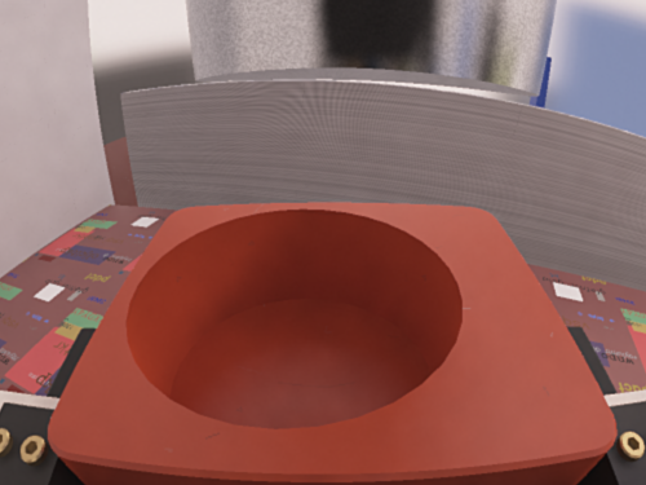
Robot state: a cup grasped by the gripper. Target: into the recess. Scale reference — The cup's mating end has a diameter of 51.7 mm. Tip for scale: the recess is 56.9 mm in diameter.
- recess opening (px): (291, 283)
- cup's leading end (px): (367, 77)
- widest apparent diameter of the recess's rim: 337 px
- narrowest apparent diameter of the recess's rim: 218 px
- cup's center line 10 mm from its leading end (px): (369, 16)
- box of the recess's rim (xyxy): [126, 209, 461, 427]
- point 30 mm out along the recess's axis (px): (281, 100)
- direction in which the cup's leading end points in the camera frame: [-0.03, 0.85, 0.52]
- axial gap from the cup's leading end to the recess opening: 32 mm
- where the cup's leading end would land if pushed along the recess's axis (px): (359, 249)
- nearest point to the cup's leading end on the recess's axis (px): (281, 86)
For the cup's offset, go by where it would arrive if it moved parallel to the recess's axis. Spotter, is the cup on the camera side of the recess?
No
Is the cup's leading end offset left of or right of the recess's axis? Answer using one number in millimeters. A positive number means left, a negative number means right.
-12
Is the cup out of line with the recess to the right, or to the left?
right
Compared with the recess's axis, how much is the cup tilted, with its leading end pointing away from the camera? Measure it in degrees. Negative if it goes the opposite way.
-9
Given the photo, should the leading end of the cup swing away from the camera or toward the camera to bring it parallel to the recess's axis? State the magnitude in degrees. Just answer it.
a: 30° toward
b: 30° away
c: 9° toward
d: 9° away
d
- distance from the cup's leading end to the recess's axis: 16 mm
